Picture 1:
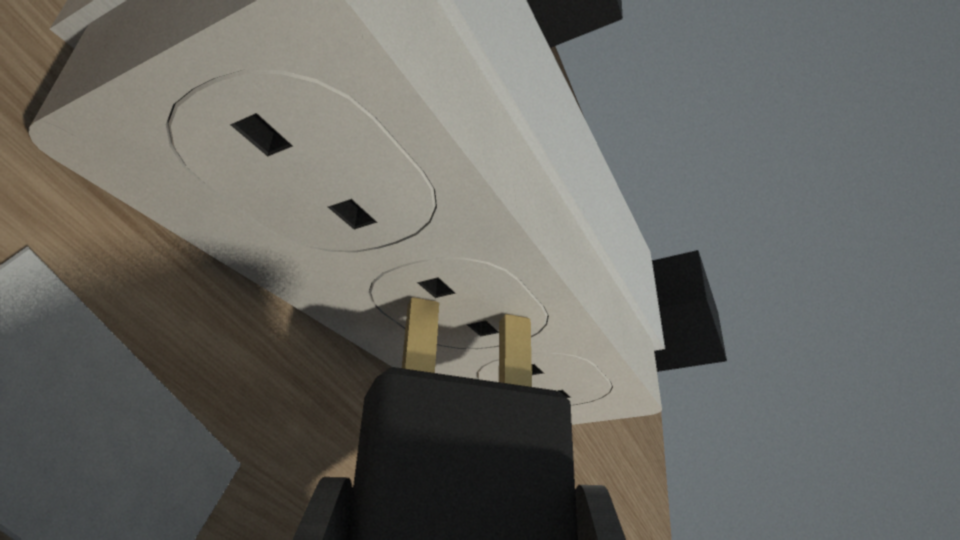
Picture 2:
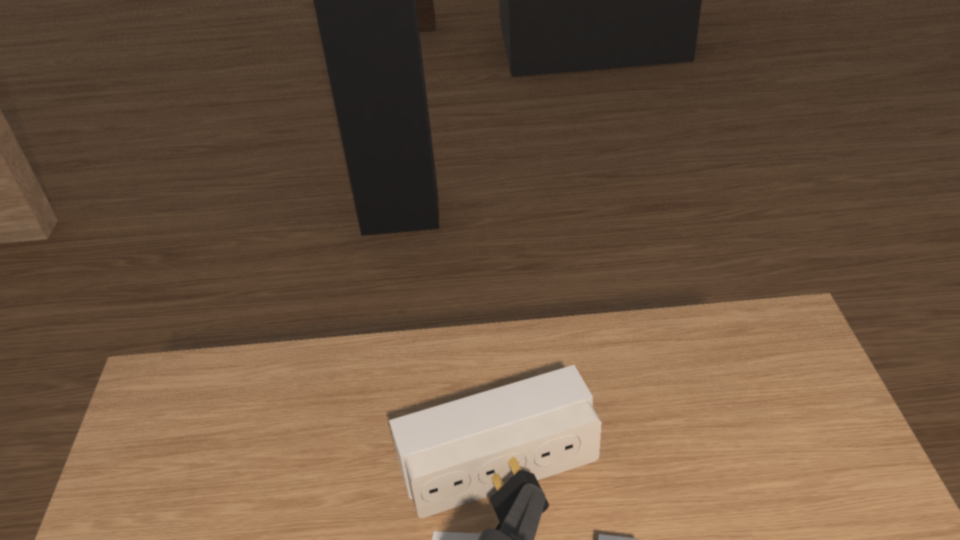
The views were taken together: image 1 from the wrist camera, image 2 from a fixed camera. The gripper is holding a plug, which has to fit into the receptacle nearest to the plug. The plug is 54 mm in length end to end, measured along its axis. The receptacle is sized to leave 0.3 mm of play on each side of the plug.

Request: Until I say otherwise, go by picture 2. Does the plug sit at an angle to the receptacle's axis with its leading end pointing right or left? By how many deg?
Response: 1.0° left
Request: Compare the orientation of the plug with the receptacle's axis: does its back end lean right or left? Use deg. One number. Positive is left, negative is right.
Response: -1.0
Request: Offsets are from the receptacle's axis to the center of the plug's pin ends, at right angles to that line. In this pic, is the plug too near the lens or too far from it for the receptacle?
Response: Too near
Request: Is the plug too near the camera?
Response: Yes
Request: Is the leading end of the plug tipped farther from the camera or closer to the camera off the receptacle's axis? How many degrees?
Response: 0.8° closer
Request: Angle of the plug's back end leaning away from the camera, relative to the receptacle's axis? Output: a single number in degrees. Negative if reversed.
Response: 0.8
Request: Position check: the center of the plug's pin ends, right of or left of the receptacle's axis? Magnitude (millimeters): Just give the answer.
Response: 1.1 mm right
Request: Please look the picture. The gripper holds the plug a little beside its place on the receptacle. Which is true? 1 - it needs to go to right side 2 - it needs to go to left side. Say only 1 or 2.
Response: 2
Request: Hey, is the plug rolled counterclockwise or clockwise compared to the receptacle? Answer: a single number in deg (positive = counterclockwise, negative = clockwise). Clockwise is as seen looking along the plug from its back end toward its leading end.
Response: 43.3
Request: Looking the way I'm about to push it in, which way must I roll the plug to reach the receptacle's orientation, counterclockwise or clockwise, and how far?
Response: Clockwise, 43.3°.
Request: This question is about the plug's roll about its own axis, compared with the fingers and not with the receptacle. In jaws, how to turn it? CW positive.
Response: -17.6°
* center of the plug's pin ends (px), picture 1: (470, 310)
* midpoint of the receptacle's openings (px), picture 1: (461, 309)
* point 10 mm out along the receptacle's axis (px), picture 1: (459, 349)
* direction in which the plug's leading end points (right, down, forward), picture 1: [0.02, -0.86, 0.50]
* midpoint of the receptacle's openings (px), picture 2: (502, 468)
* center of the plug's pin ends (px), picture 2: (503, 467)
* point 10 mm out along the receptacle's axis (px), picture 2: (506, 477)
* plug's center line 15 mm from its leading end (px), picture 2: (509, 481)
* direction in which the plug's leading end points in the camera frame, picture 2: [-0.34, -0.61, 0.72]
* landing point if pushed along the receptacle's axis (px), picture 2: (503, 467)
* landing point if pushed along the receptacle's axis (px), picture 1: (470, 309)
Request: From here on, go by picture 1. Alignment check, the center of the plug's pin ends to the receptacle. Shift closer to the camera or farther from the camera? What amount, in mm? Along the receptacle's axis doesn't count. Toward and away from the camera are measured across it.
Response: 0.3 mm farther
